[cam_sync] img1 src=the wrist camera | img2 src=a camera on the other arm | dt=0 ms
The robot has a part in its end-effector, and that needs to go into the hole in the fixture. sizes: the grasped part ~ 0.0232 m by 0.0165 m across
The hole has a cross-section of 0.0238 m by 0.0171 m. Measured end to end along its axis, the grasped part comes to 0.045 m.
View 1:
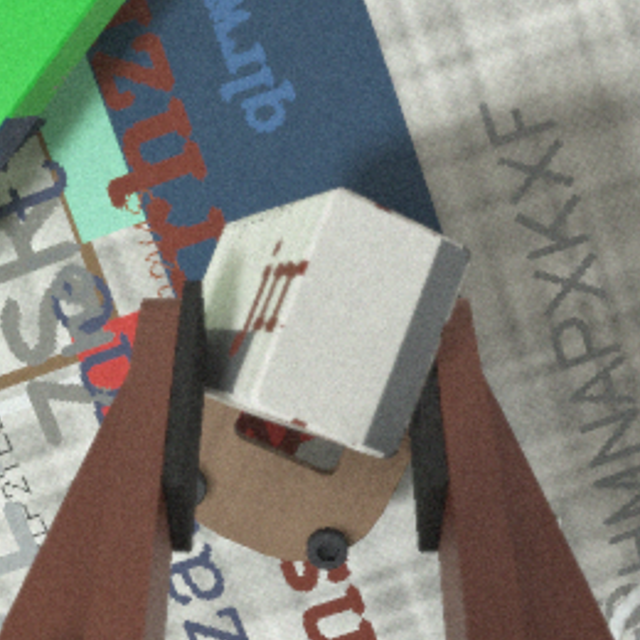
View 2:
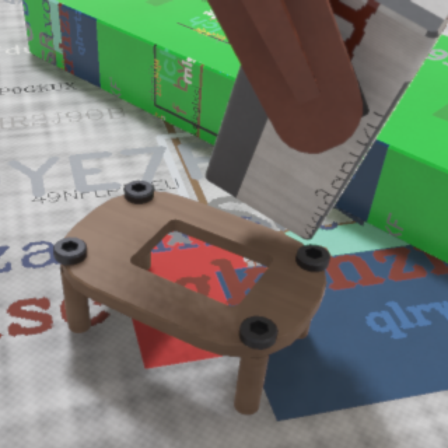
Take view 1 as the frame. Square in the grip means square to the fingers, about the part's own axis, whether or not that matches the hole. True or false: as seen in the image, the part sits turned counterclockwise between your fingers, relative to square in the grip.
False
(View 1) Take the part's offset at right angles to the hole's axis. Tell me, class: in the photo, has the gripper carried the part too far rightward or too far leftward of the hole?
It has carried it too far leftward.
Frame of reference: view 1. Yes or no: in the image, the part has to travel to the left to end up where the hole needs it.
No
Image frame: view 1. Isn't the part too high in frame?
Yes
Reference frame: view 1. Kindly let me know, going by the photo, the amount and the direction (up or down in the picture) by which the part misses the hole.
Up, 12.5 mm
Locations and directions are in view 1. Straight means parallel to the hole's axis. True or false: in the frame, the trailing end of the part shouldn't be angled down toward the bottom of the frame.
False
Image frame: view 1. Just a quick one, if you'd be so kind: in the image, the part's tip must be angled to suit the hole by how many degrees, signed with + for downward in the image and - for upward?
-10°
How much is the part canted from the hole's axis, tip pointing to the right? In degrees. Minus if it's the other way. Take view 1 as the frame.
-16
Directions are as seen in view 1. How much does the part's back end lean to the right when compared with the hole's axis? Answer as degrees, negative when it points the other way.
16
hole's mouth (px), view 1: (315, 387)
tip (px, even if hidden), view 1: (250, 321)
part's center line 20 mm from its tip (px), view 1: (293, 322)
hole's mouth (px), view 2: (201, 259)
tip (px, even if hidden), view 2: (274, 184)
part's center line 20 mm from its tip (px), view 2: (312, 105)
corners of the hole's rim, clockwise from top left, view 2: (126, 261), (172, 217), (276, 257), (235, 308)
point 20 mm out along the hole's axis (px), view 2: (207, 169)
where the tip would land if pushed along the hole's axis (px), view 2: (266, 235)
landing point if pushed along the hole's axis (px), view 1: (252, 304)
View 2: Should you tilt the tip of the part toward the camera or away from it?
toward
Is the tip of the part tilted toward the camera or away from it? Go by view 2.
away
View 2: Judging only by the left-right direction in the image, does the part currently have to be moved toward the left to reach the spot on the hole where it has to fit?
Yes
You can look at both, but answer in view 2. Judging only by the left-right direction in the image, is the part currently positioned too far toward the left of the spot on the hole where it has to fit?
No
